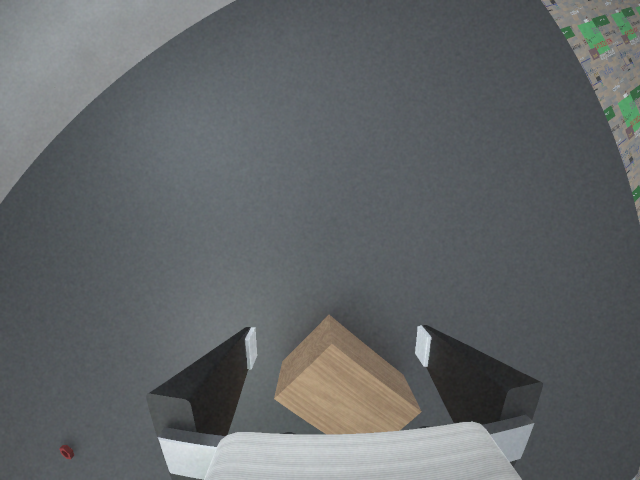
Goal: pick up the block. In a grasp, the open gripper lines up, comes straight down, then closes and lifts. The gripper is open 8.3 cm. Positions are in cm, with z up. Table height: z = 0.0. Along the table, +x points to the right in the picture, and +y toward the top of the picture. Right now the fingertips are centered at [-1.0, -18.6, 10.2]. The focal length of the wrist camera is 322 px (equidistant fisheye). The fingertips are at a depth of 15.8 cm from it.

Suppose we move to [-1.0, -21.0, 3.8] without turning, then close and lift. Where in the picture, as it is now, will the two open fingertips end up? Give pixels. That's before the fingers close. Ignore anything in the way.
[274, 336] and [388, 335]

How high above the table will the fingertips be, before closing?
3.8 cm

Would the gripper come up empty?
Yes
